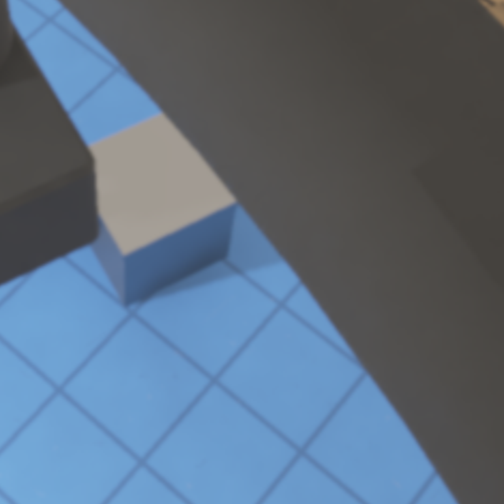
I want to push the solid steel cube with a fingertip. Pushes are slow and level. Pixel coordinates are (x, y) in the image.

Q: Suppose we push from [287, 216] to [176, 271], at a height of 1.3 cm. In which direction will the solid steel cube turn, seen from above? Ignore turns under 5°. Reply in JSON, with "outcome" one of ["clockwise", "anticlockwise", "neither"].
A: {"outcome": "clockwise"}
